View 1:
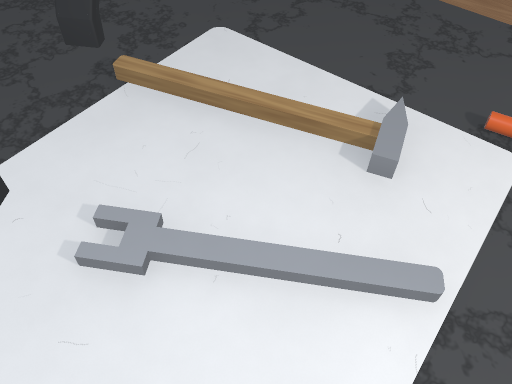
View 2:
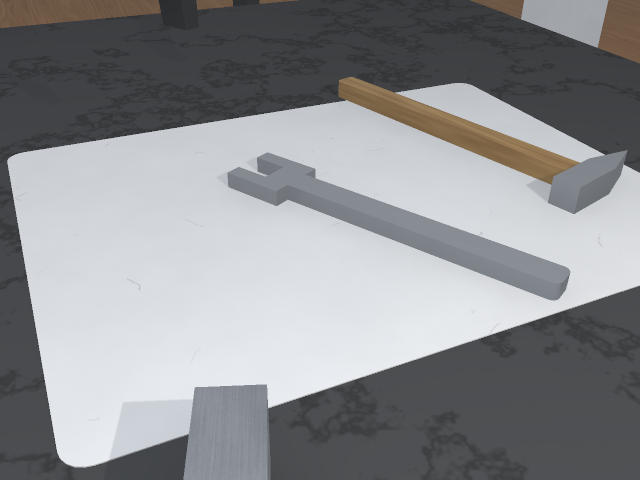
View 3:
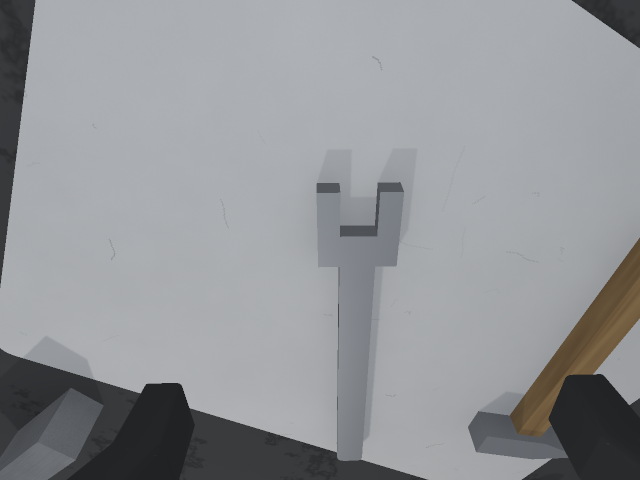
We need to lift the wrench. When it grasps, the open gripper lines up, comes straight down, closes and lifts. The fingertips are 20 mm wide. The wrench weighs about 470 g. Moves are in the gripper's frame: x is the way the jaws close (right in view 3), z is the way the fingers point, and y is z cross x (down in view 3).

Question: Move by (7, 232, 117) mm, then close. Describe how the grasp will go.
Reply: It slips out as the fingers close.

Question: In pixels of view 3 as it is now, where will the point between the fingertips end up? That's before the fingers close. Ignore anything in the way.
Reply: (357, 458)

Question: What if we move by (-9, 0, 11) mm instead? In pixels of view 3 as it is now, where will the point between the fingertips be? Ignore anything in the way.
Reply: (335, 372)

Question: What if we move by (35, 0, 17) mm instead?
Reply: (479, 352)

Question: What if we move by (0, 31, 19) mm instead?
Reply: (362, 411)

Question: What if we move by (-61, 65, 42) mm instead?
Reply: (221, 414)

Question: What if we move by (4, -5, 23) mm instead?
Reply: (377, 328)

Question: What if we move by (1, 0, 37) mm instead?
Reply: (363, 311)

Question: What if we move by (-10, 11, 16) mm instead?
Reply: (334, 380)
